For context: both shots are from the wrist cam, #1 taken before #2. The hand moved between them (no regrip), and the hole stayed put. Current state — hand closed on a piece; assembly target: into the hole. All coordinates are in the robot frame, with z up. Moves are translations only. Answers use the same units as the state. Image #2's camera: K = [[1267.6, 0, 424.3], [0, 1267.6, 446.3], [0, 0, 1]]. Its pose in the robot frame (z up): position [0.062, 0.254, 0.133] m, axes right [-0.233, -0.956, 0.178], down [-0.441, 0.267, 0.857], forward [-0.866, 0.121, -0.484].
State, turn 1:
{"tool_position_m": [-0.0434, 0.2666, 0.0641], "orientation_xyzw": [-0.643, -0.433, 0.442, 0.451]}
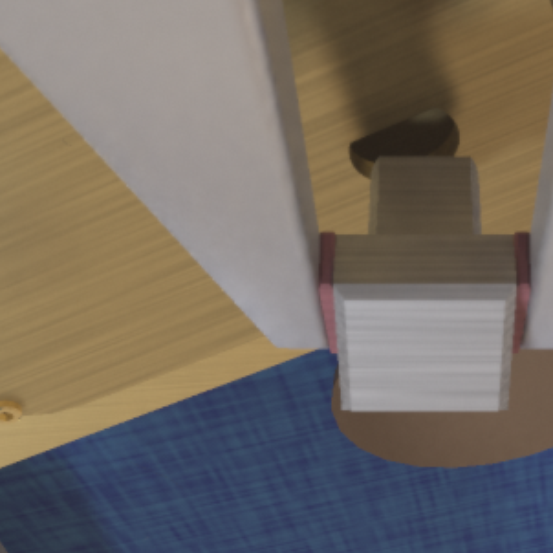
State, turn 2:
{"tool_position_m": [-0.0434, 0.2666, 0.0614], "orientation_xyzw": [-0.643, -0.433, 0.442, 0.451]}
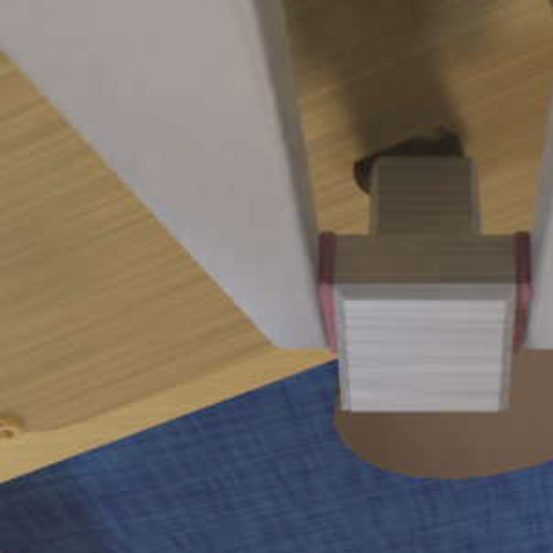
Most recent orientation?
[-0.643, -0.433, 0.442, 0.451]

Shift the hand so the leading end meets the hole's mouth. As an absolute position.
[-0.0422, 0.2678, 0.0599]
